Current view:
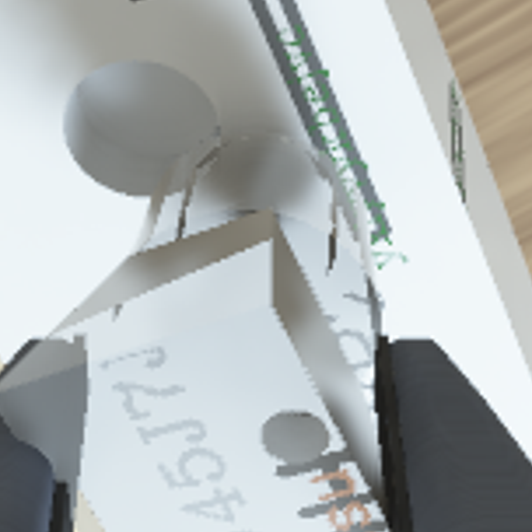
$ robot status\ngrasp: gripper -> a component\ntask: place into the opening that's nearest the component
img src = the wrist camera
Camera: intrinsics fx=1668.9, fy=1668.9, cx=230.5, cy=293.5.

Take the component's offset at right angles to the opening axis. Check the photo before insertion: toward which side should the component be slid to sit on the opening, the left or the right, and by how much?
The left, 13.8 mm
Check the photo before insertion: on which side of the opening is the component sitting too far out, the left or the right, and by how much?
The right, 13.8 mm
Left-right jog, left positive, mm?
13.8 mm
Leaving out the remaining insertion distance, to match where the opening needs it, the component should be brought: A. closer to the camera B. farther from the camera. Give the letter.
A
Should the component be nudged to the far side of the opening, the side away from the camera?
No
